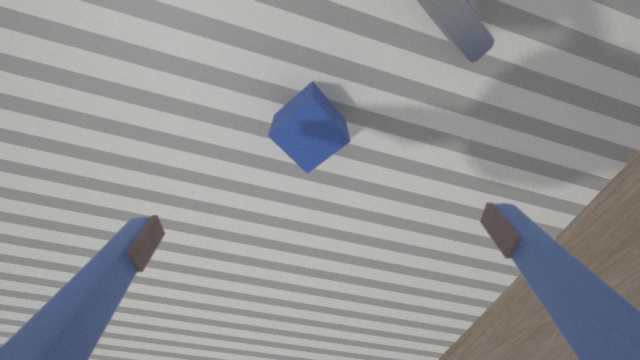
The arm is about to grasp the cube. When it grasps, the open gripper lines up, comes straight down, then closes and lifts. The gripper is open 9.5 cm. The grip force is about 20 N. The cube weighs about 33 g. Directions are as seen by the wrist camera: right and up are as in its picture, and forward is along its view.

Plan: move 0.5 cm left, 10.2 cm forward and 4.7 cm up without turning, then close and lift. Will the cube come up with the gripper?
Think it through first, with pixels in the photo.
Open fingertips: (237, 126) and (387, 121)
Their height above the table: 0.8 cm
Way in: clear.
The fingers overlap it by 2.5 cm from their tips.
Width at the pads: 4.4 cm
Once gripped, the pads press on it about 10° from head-on.
Weight: about 33 g
Center of mass: (309, 127), 0.2 cm horizontally from the middle of where it's gripped
The pads can hold that.
Answer: Yes.
